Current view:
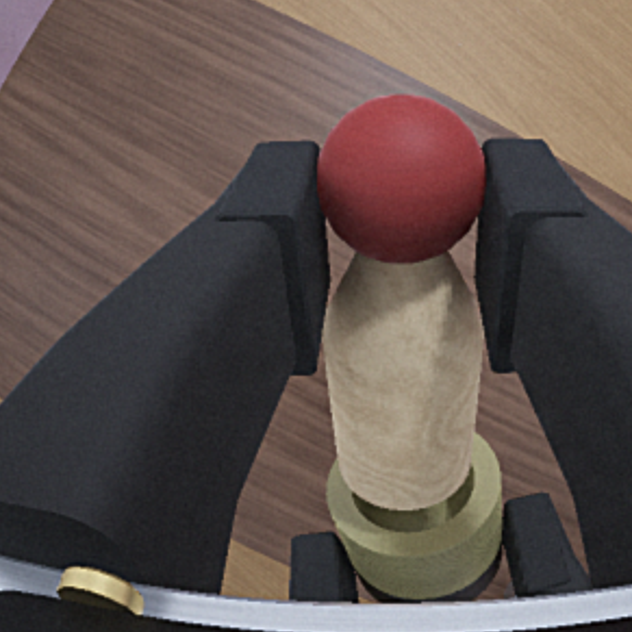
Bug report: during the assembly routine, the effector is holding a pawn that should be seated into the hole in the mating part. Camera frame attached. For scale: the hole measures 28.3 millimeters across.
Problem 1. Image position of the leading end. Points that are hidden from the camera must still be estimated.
(404, 457)

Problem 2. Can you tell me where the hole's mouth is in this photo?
(412, 480)

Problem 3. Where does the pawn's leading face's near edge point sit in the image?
(415, 508)

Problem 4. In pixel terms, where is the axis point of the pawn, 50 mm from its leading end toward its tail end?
(402, 256)

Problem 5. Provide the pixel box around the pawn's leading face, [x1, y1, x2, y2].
[341, 411, 468, 509]

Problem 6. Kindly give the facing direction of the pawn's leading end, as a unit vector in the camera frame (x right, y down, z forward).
[0.01, 0.85, 0.52]

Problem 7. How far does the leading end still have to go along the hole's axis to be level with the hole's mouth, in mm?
12 mm

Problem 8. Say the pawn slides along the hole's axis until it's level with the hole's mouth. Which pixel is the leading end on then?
(411, 488)

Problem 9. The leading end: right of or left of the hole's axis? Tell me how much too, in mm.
left, 1 mm

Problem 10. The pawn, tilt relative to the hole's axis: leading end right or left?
left

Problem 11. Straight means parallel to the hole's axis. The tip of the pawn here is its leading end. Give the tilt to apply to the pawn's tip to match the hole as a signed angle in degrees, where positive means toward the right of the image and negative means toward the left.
+7°

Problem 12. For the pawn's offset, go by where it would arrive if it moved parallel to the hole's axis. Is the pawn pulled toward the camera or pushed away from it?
pulled

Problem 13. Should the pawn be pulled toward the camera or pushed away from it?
pushed

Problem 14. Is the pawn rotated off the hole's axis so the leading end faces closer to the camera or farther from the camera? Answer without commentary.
farther
